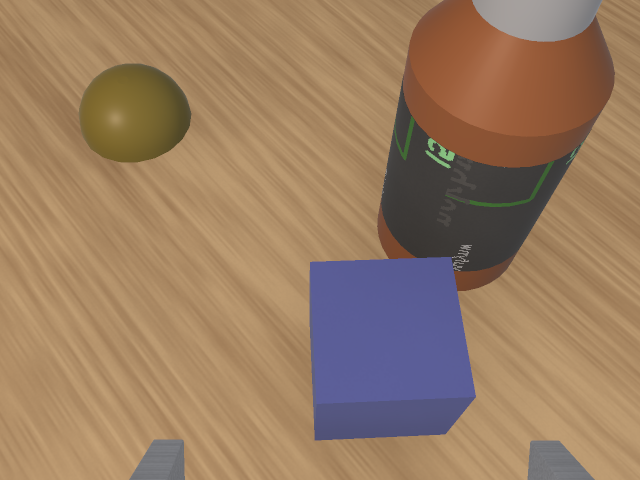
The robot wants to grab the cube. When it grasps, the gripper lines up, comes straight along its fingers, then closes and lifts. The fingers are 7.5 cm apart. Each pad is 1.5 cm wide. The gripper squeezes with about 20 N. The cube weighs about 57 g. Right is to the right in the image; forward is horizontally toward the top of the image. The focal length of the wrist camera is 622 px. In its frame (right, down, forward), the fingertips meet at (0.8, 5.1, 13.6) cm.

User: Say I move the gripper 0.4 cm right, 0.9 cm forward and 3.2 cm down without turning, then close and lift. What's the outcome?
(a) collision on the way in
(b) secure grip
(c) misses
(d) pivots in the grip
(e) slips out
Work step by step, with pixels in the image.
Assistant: Open fingertips: (221, 459) and (499, 460)
Their height above the table: 1.9 cm
Way in: clear.
Between the pads: nothing. They close 0.4 cm to the side of it.
Answer: c

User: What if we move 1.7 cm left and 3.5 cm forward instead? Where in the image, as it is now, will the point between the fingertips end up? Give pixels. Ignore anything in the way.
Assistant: (285, 322)

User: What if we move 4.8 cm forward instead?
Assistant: (351, 274)

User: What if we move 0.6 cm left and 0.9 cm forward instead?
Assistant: (327, 432)

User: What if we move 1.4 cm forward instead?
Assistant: (355, 408)

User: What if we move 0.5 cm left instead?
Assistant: (335, 471)
